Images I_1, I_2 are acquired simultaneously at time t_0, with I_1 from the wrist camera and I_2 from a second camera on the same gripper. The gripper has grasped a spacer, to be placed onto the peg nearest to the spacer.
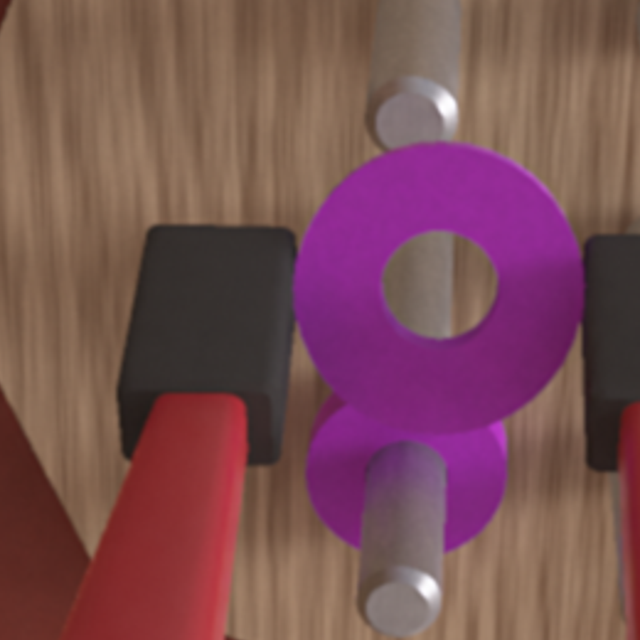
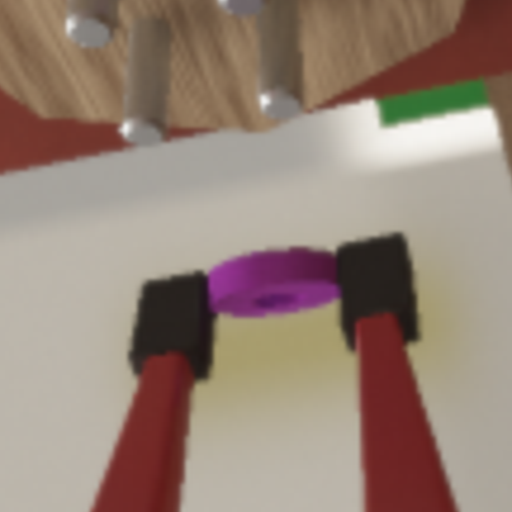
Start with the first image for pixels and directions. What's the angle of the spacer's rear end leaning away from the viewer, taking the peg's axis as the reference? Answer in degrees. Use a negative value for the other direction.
-21.0

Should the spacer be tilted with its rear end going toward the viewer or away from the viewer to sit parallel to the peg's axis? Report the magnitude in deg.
21.0° away
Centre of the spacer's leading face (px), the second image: (274,266)
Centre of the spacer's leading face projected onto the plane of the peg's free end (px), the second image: (268,118)
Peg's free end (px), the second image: (283,108)
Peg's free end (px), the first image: (410,123)
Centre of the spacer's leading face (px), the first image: (439,280)
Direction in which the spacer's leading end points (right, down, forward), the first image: [-0.06, -0.02, 1.00]
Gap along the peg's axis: 3.21 cm
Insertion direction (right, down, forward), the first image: [-0.03, -0.38, 0.92]

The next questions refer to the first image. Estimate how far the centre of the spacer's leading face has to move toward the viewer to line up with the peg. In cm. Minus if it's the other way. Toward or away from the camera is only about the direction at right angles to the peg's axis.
-0.20

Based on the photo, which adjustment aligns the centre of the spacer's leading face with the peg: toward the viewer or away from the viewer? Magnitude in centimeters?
0.20 cm away
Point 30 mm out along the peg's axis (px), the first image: (397,288)
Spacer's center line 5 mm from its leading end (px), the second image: (278,297)
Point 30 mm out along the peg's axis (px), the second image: (290,245)
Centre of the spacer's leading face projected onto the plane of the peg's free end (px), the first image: (447,105)

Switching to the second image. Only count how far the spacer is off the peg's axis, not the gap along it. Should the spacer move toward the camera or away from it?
toward

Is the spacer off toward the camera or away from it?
away
